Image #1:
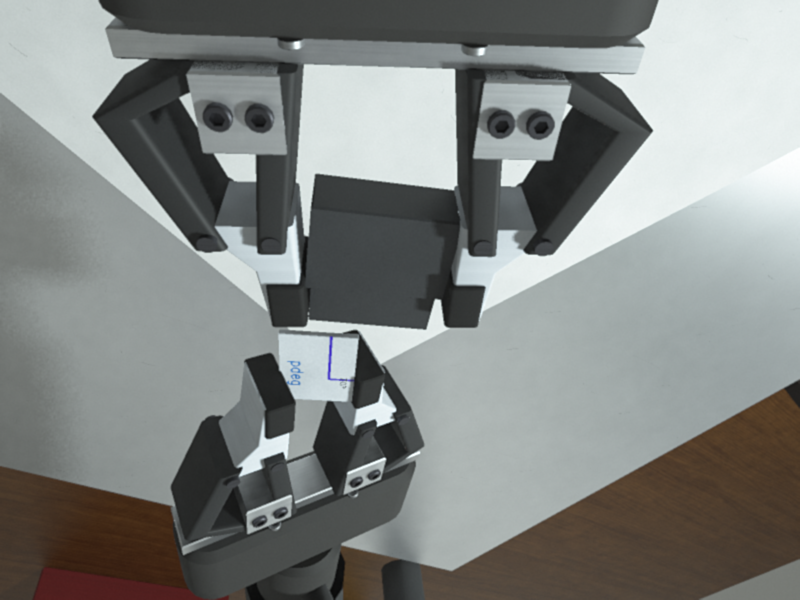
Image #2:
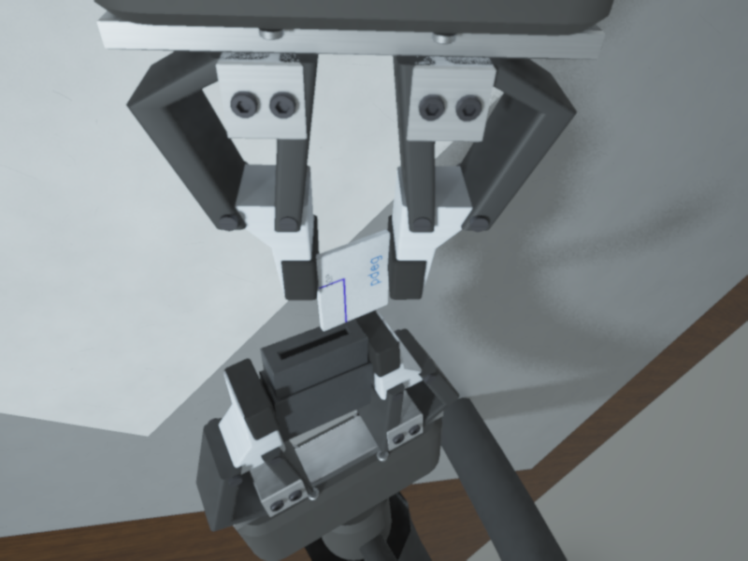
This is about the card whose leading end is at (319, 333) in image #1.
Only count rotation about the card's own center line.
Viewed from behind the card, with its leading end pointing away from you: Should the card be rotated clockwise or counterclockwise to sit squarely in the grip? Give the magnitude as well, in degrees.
27 degrees clockwise

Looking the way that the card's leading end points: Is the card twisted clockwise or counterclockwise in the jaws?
counterclockwise

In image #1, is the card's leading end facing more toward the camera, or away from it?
toward
